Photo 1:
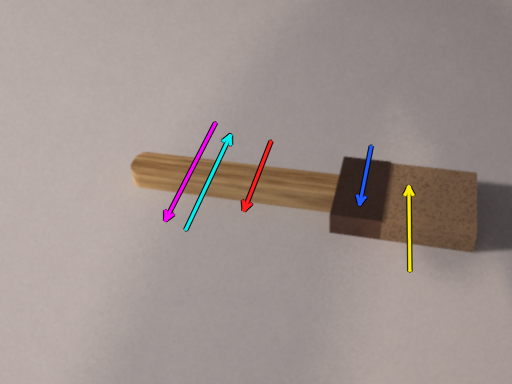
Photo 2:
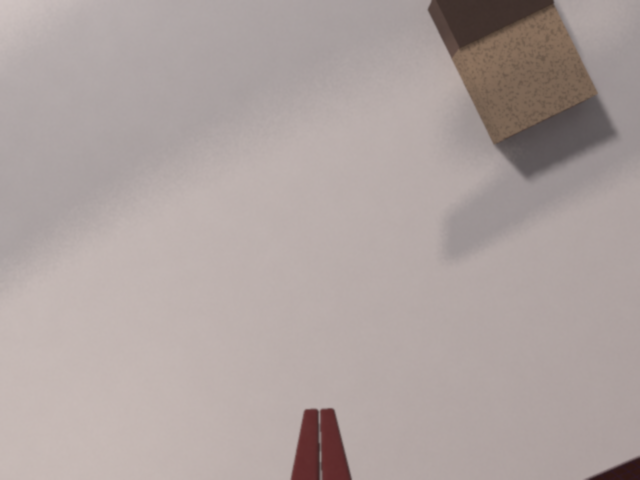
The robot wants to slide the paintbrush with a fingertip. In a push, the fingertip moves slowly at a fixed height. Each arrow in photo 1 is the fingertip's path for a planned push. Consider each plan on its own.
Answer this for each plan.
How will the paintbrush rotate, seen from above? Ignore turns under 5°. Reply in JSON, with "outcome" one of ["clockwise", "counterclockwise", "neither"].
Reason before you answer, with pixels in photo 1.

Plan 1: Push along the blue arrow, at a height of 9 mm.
Center of mass: (331, 192)
Path: (371, 146) to (359, 204)
Looking along the push, its line passes 16 mm left of the center of mass.
Pushing on the left turns it clockwise.
Answer: {"outcome": "clockwise"}

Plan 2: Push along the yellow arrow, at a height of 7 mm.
Center of mass: (331, 192)
Path: (409, 270) to (408, 186)
Looking along the push, its line passes 41 mm right of the center of mass.
Pushing on the right turns it counterclockwise.
Answer: {"outcome": "counterclockwise"}
